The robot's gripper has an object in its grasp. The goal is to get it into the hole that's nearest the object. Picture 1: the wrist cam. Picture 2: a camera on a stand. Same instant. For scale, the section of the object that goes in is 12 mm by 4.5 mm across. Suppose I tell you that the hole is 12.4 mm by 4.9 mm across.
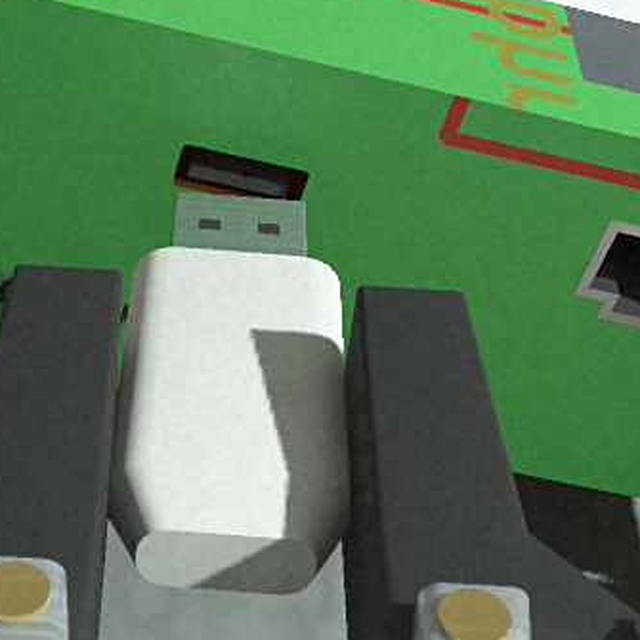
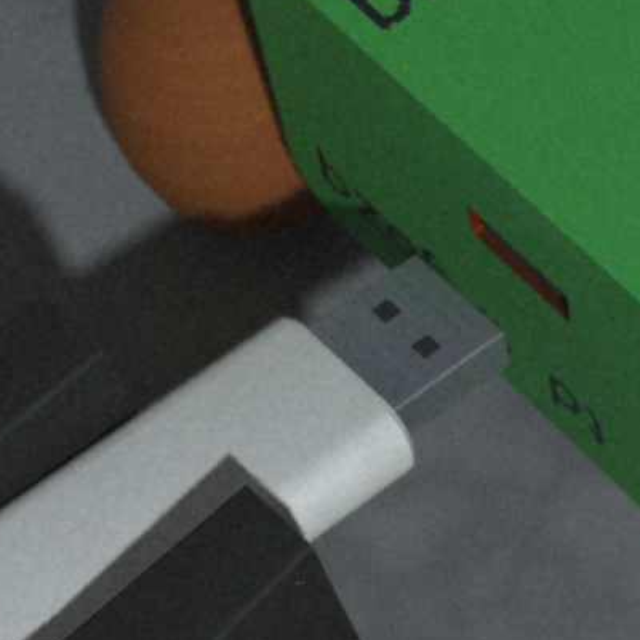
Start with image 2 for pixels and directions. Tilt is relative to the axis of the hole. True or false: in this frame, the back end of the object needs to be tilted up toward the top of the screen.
False
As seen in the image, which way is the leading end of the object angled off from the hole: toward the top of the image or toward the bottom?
bottom
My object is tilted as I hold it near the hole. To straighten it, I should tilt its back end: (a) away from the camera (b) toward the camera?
a
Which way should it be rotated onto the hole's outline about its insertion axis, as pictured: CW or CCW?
CW
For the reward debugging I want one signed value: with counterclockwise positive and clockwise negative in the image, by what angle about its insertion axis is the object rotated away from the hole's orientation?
11°
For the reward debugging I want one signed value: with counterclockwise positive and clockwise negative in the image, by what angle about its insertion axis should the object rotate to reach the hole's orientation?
-11°
